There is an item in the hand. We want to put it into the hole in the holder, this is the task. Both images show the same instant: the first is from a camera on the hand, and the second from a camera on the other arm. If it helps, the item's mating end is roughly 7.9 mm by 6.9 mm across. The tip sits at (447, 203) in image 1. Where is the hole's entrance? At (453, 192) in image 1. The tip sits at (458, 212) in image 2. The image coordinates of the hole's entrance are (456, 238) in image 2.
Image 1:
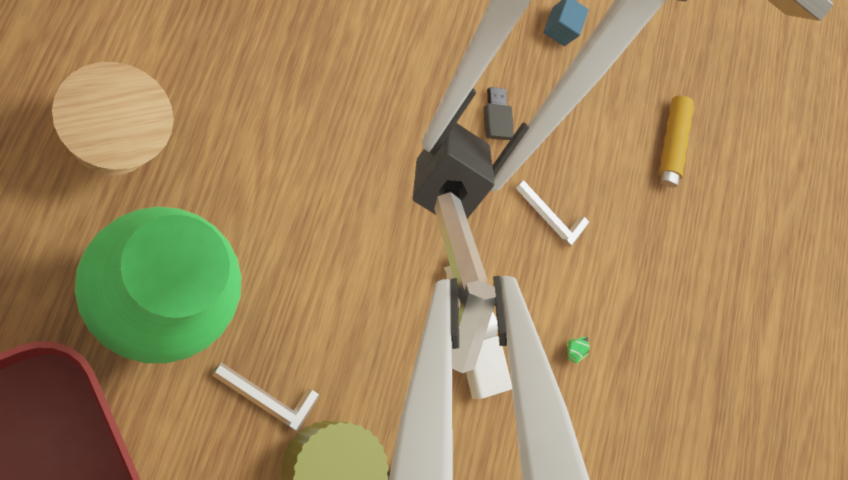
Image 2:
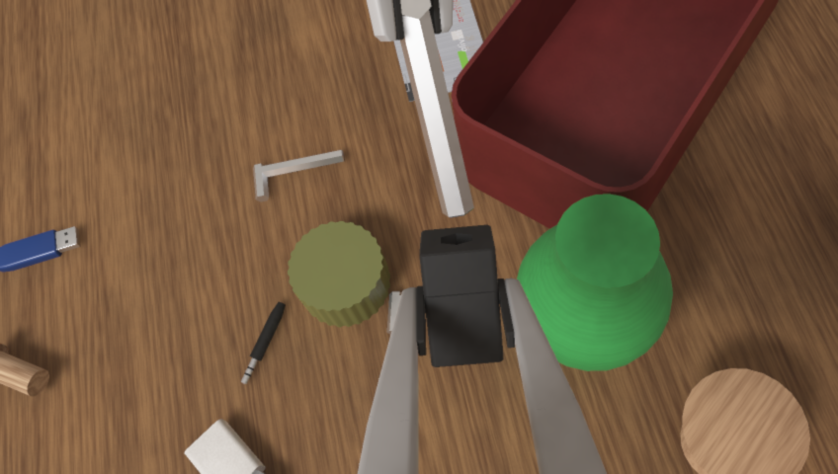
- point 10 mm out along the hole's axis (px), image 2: (452, 199)
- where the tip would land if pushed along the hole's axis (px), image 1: (447, 193)
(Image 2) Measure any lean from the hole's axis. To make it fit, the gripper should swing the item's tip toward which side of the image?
Left
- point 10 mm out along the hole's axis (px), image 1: (453, 207)
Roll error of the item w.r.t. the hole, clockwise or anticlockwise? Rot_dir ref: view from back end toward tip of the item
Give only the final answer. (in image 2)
anticlockwise
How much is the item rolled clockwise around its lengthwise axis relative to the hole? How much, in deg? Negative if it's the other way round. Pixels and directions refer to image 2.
-21.6
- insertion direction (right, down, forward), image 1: [0.02, -0.49, 0.87]
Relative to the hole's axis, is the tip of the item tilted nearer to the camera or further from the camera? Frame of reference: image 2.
further
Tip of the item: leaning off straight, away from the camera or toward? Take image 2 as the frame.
Away
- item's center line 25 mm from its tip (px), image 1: (460, 247)
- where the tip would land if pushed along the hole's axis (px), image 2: (460, 236)
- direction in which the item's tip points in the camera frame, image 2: [0.23, 0.90, 0.37]
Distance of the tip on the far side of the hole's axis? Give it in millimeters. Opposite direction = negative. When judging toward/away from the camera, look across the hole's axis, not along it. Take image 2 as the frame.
1
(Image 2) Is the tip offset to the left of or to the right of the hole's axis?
right
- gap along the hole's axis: 6 mm
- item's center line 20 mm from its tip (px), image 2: (440, 133)
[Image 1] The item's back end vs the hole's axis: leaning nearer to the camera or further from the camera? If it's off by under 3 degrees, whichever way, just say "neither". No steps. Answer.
neither
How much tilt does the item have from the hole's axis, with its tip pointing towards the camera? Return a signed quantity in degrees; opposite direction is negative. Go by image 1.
1.1
